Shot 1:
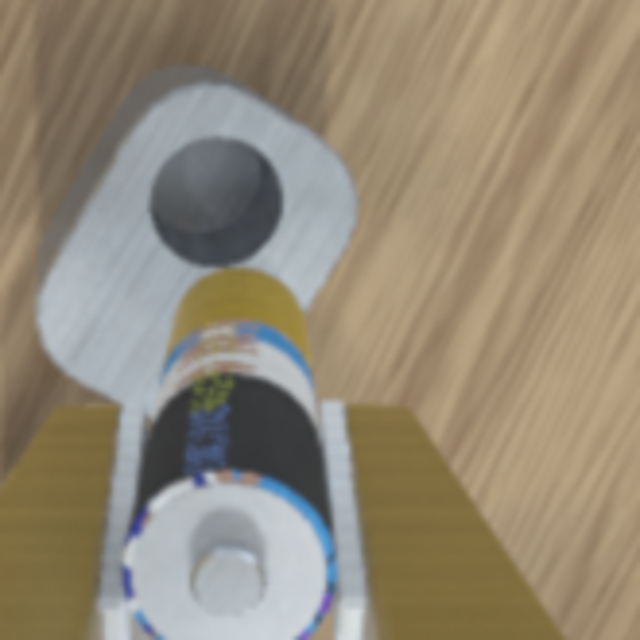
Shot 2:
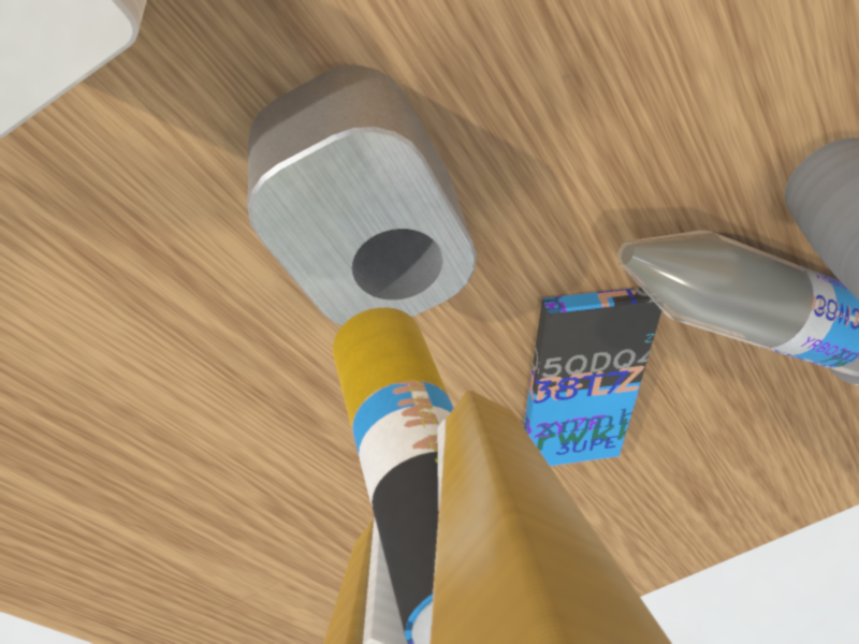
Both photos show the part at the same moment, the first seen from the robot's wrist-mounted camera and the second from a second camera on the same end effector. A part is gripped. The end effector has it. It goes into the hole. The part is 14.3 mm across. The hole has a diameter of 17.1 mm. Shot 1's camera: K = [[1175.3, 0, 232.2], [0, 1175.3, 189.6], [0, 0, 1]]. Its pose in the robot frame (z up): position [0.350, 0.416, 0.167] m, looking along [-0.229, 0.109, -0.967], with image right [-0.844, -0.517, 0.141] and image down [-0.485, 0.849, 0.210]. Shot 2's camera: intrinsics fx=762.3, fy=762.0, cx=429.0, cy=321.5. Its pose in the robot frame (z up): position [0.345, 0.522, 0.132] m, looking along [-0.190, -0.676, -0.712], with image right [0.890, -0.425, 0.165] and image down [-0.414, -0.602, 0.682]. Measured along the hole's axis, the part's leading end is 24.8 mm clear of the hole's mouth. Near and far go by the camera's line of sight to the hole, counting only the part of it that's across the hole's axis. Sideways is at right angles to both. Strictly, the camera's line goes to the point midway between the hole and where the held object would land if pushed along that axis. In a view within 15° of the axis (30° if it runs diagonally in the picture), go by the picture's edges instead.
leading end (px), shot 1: (239, 329)
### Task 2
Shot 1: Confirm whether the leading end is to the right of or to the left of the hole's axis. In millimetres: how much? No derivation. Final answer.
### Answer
4.4 mm left
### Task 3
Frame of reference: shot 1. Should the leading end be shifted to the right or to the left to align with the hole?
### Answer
right
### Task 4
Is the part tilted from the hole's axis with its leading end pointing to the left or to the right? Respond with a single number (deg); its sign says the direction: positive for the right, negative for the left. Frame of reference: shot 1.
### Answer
+8
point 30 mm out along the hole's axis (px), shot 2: (423, 384)
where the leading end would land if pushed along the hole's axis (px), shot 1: (210, 266)
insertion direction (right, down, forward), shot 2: [-0.17, -0.68, 0.71]
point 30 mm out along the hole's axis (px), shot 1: (254, 268)
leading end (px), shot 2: (377, 343)
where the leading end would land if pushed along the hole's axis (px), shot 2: (361, 247)
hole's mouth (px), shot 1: (217, 203)
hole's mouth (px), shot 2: (397, 265)
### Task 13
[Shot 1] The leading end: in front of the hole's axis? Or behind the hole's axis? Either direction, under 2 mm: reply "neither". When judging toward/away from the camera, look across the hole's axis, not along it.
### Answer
behind
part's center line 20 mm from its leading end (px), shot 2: (406, 429)
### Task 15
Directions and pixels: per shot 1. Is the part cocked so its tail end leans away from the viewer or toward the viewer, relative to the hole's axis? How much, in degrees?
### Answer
4° toward
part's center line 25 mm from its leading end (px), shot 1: (235, 422)
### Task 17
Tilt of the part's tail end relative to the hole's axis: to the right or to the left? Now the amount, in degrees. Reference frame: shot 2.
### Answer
6° right
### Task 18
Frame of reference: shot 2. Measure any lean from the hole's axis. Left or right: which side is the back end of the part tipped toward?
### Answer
Right
